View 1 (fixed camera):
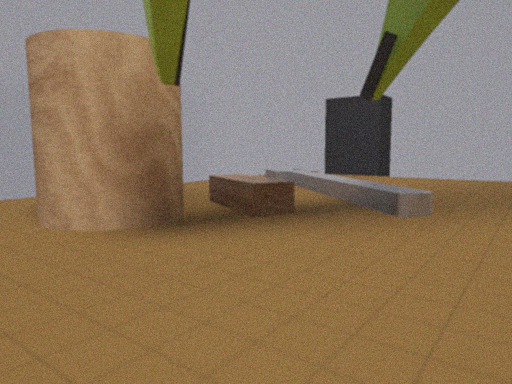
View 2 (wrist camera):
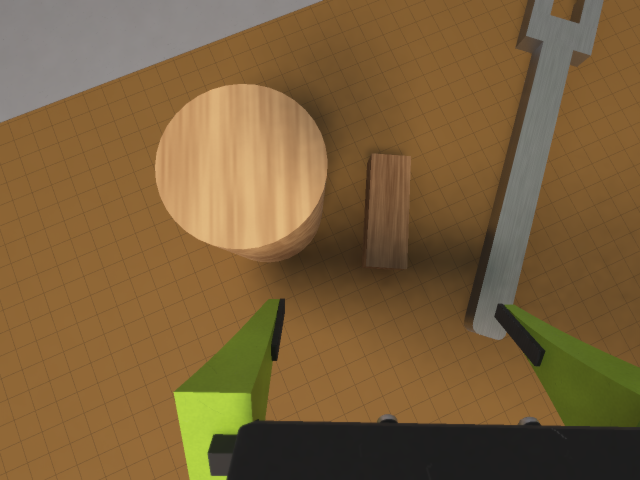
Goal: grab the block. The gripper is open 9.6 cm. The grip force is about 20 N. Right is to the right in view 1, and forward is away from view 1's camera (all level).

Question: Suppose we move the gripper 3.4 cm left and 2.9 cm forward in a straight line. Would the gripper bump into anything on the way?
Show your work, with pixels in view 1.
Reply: Path of the gripper's tip: (282, 91) to (213, 99)
Height above the table: 6.0 cm to 6.0 cm
After 2.2 cm, a finger hits the wooden cylinder at (126, 82).
Answer: Yes
